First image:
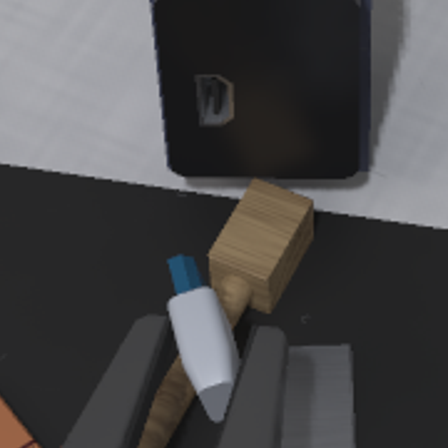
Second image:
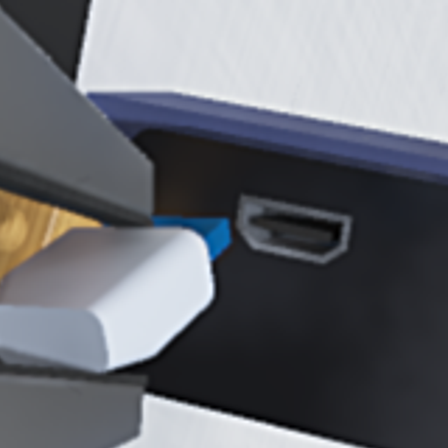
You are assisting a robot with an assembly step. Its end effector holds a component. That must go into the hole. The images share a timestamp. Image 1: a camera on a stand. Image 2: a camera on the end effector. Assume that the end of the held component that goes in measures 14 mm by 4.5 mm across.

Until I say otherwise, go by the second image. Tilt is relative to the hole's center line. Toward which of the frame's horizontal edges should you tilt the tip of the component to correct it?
Toward the bottom edge
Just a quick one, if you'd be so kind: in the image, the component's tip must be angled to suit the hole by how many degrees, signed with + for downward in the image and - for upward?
+14°
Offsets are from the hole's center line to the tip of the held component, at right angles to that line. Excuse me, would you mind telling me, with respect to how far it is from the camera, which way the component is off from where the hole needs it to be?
Too near the camera
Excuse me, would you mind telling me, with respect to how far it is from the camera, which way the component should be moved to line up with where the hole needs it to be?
Farther from the camera
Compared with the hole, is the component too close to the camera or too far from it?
Too close
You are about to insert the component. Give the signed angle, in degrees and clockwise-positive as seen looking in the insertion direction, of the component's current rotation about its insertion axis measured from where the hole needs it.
-11°
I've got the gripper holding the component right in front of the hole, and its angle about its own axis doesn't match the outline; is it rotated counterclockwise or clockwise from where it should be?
It's rotated 11° counterclockwise from where it should be.
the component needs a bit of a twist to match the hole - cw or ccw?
cw
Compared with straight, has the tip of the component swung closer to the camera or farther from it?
closer
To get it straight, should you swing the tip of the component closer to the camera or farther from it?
farther
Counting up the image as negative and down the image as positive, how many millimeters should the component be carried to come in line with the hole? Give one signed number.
+2.9 mm
